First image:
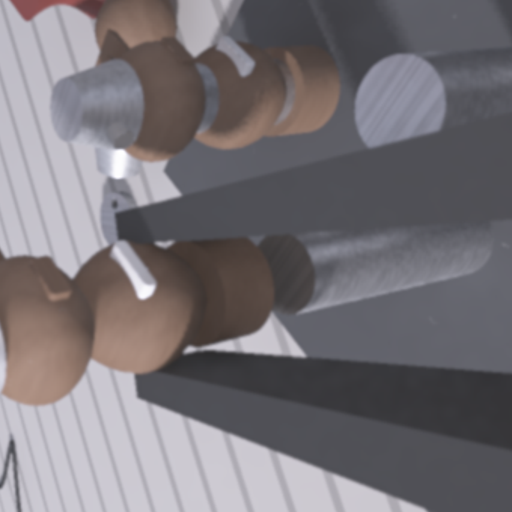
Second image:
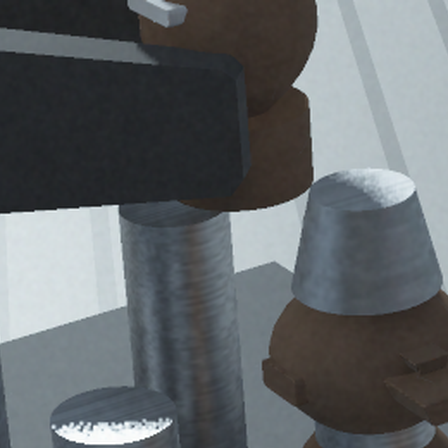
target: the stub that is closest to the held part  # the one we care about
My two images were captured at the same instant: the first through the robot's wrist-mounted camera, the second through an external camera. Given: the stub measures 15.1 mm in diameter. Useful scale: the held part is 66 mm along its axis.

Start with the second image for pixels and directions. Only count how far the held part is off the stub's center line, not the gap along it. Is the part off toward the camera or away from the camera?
toward the camera
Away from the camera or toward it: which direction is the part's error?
Toward the camera.
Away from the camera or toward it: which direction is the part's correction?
Away from the camera.
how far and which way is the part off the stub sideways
9.2 mm right
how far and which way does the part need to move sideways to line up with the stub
9.2 mm left
